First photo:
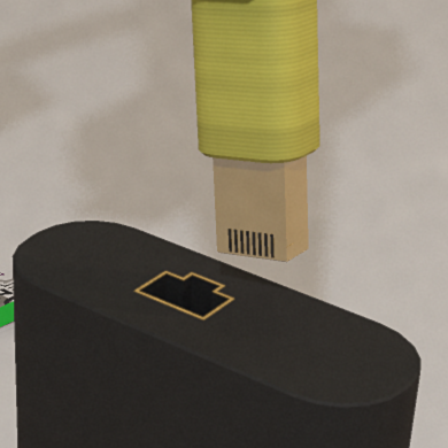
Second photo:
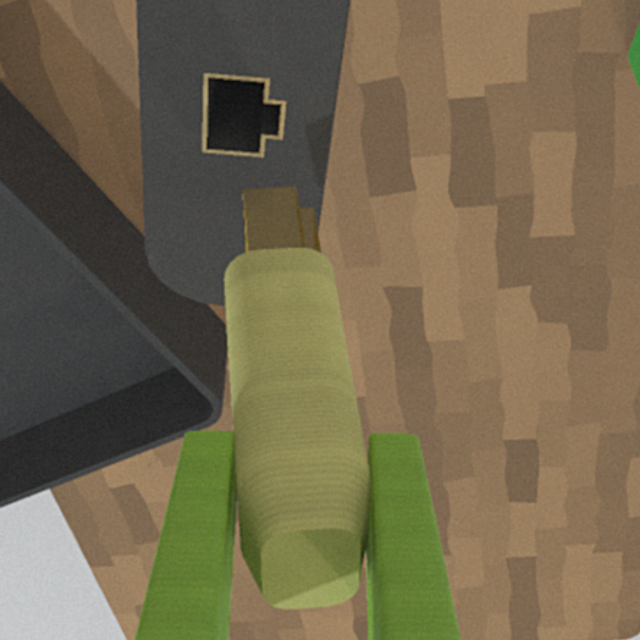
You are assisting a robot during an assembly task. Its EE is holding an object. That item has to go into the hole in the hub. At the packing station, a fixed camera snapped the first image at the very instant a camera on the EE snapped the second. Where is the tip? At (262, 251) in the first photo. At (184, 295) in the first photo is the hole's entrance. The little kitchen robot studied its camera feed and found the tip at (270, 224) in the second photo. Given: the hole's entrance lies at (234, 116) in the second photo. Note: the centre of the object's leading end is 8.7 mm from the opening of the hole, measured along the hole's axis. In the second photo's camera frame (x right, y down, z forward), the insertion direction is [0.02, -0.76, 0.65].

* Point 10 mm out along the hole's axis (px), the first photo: (186, 236)
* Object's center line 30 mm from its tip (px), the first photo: (255, 45)
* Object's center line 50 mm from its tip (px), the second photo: (308, 545)
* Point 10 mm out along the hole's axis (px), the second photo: (229, 172)
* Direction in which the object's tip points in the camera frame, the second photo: [-0.10, -0.63, 0.77]
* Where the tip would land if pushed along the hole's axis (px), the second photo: (273, 176)
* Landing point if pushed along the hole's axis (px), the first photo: (258, 302)
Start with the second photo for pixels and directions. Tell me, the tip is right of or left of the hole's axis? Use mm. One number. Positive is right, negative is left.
5.5
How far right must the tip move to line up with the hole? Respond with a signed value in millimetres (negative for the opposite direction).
-5.5
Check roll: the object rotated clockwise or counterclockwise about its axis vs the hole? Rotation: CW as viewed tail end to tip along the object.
Counterclockwise
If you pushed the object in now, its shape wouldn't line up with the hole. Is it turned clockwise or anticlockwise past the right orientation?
It's turned anticlockwise past it.
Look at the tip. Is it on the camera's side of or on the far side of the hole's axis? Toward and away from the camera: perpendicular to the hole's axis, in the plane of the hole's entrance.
Far side
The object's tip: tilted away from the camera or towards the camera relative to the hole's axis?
Away
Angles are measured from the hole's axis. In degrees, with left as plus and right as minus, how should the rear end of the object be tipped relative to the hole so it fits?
+6°
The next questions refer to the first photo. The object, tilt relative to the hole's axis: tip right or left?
Right
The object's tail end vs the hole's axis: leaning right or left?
Left
